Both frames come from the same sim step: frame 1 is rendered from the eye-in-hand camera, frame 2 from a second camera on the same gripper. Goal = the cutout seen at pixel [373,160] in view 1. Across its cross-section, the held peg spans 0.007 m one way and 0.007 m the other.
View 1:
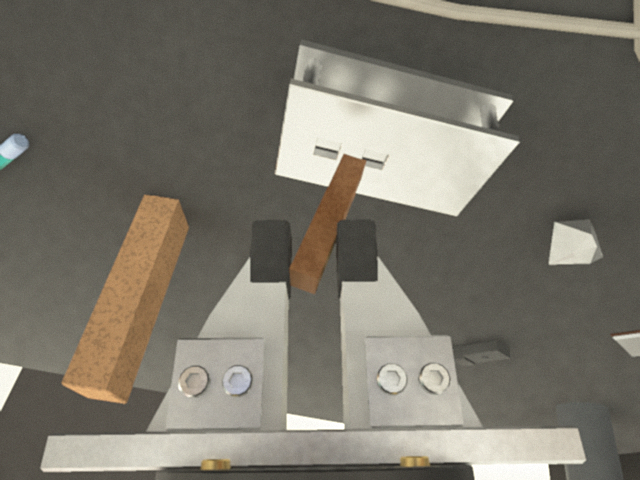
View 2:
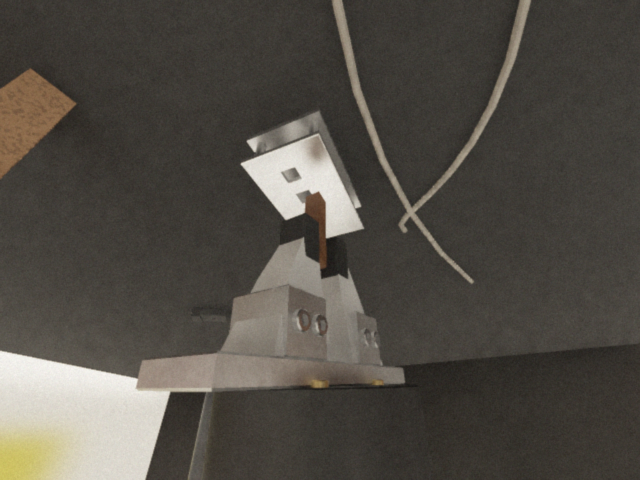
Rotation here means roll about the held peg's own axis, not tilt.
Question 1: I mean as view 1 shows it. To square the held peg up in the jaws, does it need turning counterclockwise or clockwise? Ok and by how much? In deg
counterclockwise, 7 deg
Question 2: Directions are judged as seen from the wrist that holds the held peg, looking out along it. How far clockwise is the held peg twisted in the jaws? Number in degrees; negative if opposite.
+7
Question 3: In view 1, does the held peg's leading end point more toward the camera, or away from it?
away
